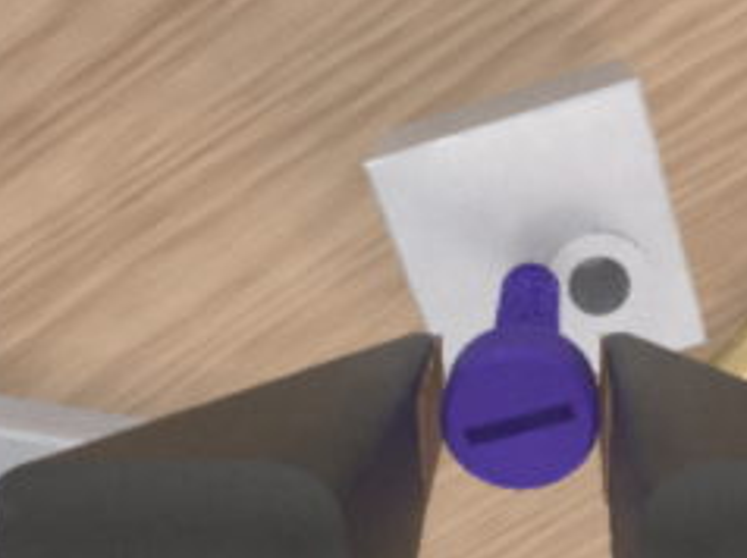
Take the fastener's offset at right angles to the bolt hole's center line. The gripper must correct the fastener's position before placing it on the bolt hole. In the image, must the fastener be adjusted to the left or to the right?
To the right
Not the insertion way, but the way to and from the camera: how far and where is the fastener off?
3 mm too close to the camera
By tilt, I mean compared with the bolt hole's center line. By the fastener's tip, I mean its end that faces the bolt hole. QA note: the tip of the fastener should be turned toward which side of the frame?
Left
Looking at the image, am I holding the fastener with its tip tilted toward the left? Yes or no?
No
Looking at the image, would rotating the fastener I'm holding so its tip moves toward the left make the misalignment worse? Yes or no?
No
